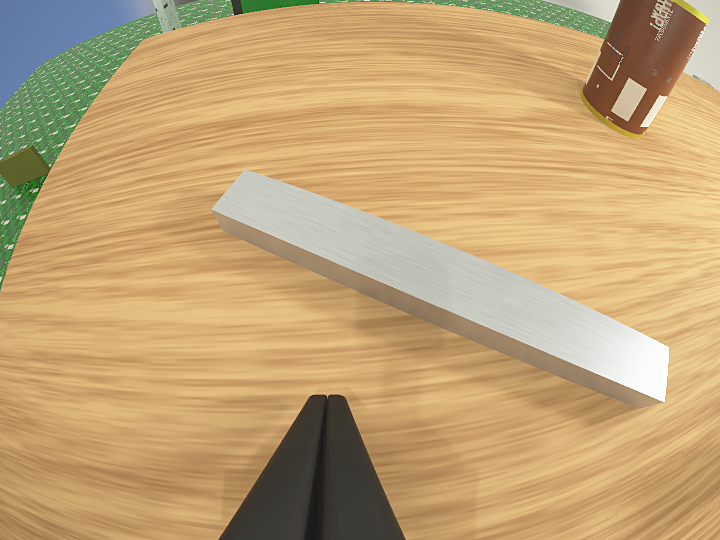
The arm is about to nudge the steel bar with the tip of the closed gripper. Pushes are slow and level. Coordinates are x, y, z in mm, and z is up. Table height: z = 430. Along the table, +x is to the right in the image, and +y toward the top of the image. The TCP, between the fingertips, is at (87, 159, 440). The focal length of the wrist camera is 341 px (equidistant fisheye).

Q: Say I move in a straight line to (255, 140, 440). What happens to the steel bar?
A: It slides along with almost no turn.

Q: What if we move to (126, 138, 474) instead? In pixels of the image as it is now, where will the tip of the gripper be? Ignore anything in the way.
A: (483, 463)
